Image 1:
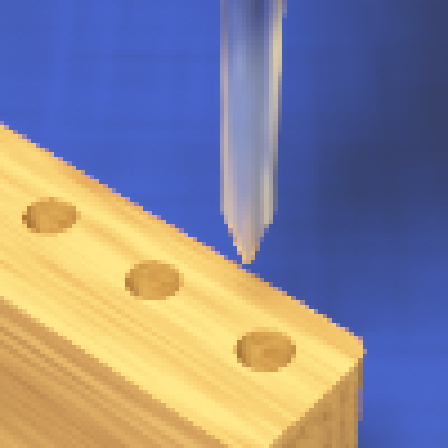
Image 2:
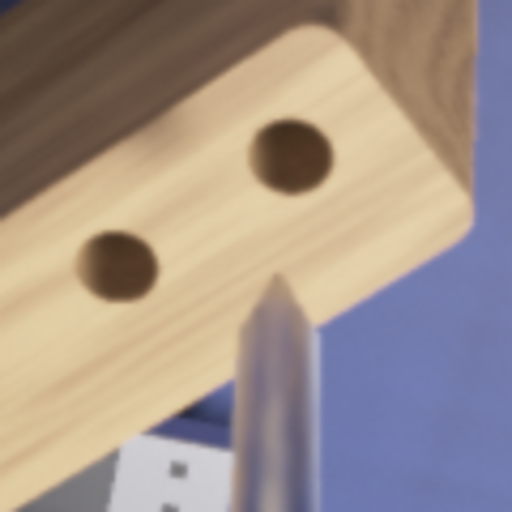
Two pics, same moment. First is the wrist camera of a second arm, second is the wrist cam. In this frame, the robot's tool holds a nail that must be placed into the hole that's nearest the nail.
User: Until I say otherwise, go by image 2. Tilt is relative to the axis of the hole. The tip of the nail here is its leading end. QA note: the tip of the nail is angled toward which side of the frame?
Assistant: Left
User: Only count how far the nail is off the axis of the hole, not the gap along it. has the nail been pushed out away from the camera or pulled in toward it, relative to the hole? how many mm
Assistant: pushed out away from the camera, 2.2 mm
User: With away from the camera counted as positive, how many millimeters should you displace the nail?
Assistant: -2.2 mm
